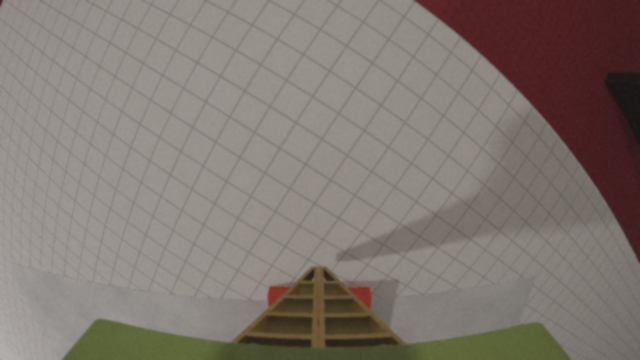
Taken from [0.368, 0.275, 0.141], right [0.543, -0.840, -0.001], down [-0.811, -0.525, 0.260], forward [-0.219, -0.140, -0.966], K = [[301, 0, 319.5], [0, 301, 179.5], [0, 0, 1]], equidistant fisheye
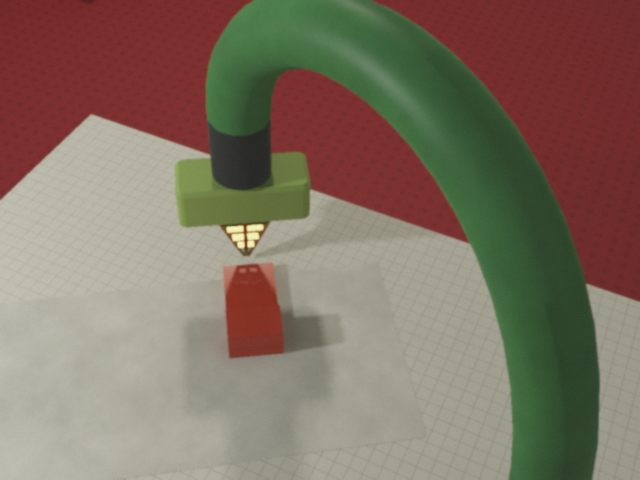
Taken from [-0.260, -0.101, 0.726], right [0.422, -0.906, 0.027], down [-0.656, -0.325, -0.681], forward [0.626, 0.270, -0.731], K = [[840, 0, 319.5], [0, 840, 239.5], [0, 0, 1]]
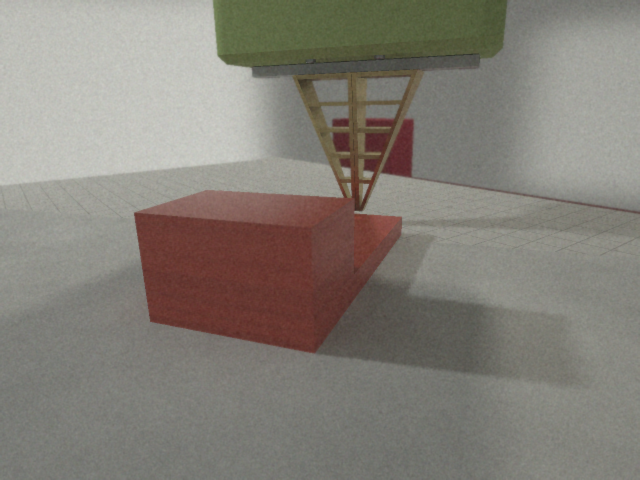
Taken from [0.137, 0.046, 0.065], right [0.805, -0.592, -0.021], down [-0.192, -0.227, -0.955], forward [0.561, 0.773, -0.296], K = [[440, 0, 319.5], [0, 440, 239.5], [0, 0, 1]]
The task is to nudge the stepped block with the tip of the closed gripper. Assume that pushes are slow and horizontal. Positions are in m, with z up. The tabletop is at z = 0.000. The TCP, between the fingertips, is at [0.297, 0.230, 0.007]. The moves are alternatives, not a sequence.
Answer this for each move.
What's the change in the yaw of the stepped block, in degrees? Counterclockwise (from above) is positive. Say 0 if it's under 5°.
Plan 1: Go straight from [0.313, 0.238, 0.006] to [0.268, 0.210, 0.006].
0
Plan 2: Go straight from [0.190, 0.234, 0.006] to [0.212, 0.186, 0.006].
0
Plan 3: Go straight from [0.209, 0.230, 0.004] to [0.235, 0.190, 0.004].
-28
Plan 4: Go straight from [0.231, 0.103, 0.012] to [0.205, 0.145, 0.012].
-13
